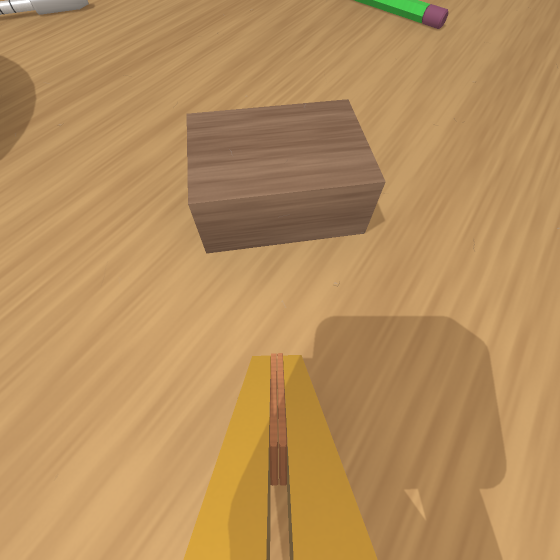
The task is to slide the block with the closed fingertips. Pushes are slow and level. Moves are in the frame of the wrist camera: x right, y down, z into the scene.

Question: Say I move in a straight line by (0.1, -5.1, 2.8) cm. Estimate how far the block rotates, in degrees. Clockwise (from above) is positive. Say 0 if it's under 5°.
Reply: 0

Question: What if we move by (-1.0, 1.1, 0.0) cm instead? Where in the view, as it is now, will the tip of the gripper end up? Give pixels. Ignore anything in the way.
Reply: (241, 409)
